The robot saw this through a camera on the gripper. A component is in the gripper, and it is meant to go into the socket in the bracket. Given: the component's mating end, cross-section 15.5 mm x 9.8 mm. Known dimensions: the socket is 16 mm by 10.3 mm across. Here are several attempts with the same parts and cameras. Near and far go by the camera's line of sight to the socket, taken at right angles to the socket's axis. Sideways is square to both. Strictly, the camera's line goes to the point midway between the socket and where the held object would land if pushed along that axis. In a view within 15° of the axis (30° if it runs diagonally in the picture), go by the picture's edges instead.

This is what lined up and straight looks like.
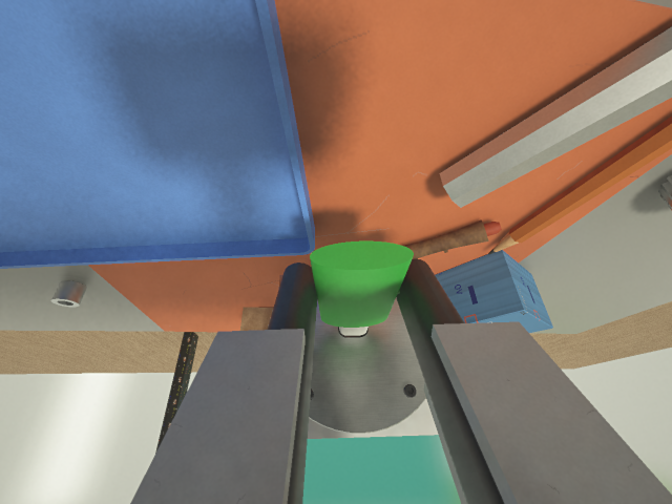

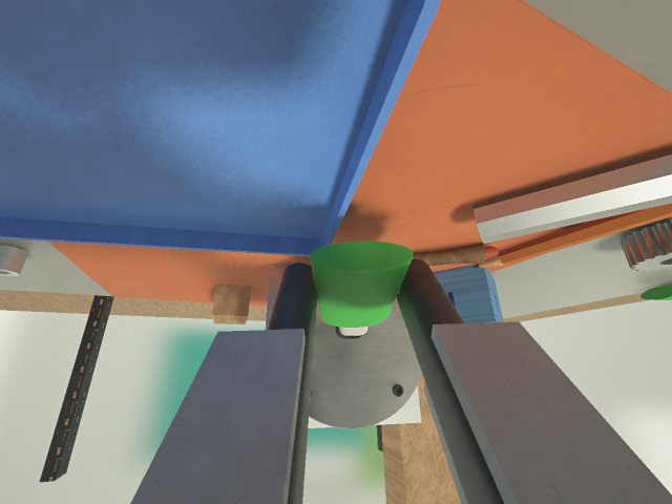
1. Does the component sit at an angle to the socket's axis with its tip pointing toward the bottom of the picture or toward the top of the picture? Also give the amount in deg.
14° down
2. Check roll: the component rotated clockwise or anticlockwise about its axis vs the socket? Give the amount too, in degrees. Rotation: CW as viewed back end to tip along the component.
0°
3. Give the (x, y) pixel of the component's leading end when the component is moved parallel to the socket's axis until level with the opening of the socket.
(349, 328)
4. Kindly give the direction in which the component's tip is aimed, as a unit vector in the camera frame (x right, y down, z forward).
[0.02, 0.51, 0.86]

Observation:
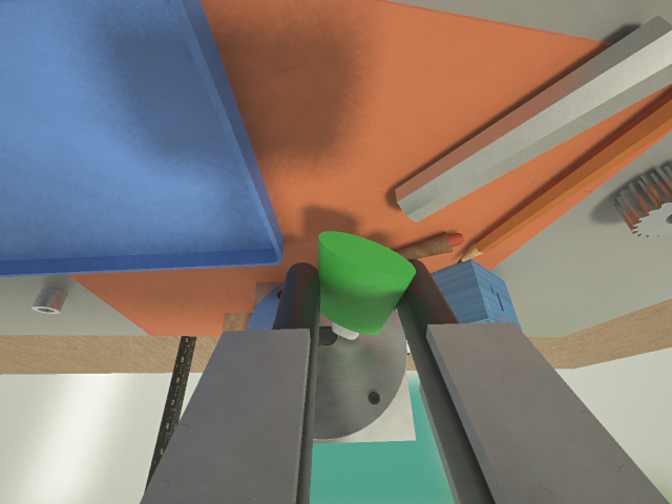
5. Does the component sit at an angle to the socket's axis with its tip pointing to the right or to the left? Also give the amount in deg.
4° left
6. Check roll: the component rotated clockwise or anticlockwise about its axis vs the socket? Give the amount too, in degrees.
25° clockwise
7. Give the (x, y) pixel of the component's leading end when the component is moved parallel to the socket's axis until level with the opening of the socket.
(345, 332)
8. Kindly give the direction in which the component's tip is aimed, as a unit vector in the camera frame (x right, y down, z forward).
[-0.06, 0.53, 0.85]

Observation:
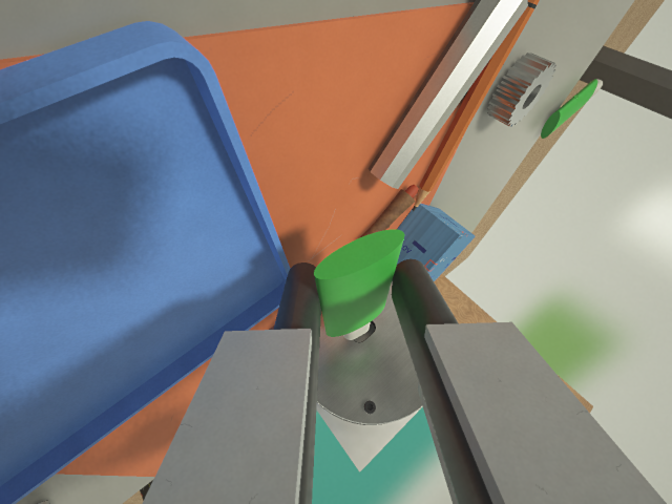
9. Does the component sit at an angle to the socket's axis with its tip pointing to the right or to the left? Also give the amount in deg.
1° right
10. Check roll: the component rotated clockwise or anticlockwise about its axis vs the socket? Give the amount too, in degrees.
11° clockwise
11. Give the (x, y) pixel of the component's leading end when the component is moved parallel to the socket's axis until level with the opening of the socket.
(354, 335)
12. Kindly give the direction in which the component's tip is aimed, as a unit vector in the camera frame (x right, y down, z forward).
[0.03, 0.53, 0.85]

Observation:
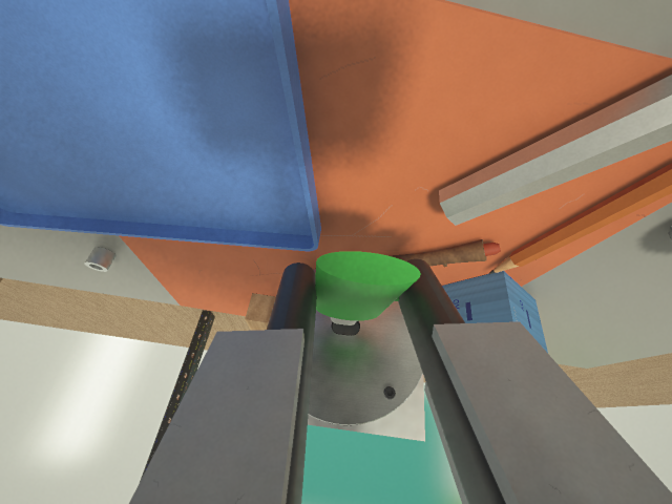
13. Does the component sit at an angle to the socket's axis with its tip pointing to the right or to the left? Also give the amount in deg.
6° left
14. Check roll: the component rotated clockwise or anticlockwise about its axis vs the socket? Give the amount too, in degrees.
1° anticlockwise
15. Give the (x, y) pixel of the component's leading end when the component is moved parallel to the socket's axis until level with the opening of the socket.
(343, 321)
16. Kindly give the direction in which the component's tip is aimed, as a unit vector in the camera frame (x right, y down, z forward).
[-0.08, 0.39, 0.92]

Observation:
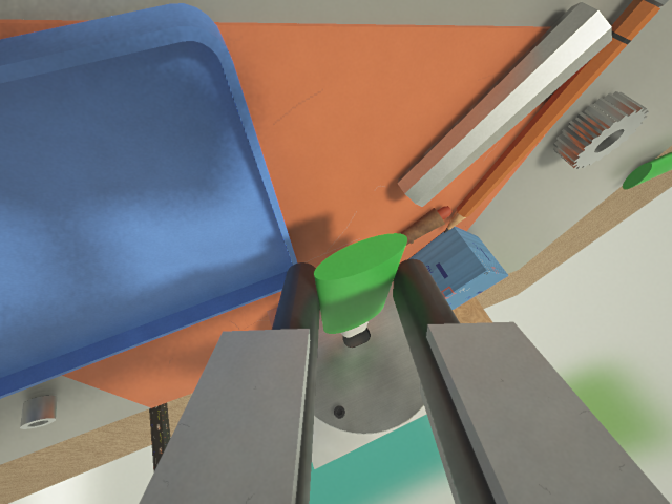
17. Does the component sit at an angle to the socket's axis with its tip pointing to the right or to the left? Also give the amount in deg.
0°
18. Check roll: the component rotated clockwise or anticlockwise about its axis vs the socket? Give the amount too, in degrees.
3° anticlockwise
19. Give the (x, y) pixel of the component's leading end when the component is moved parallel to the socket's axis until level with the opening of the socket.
(352, 333)
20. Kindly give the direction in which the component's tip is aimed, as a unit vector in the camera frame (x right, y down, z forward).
[0.01, 0.51, 0.86]

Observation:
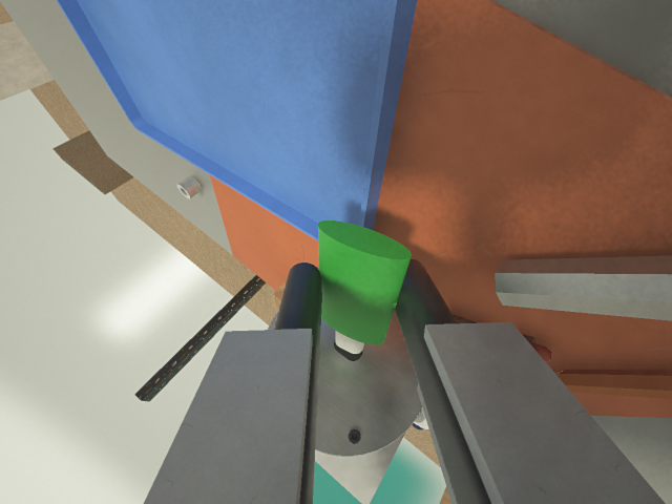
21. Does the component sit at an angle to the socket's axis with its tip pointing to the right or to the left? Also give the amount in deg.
3° right
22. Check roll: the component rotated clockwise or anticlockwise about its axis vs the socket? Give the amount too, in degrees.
9° anticlockwise
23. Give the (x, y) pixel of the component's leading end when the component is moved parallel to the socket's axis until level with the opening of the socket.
(348, 347)
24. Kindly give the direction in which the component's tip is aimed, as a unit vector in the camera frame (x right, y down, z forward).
[-0.02, 0.67, 0.74]

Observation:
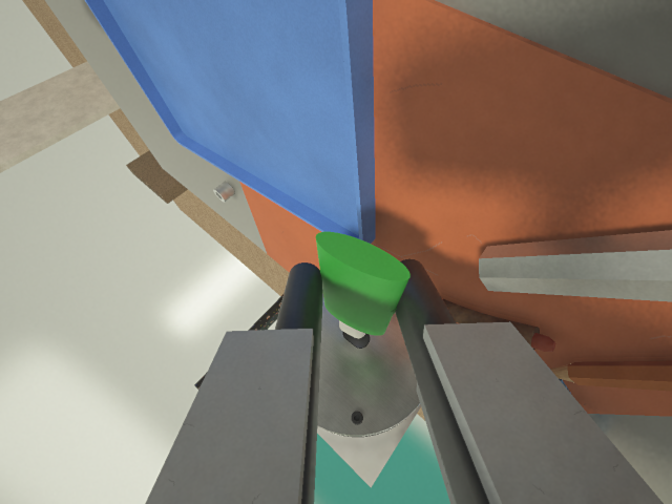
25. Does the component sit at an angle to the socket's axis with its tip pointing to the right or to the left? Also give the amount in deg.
4° left
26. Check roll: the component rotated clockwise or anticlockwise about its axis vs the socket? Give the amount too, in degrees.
11° anticlockwise
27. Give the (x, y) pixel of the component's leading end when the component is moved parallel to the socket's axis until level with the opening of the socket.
(353, 333)
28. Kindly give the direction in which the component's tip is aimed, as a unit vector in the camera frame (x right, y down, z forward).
[0.02, 0.51, 0.86]
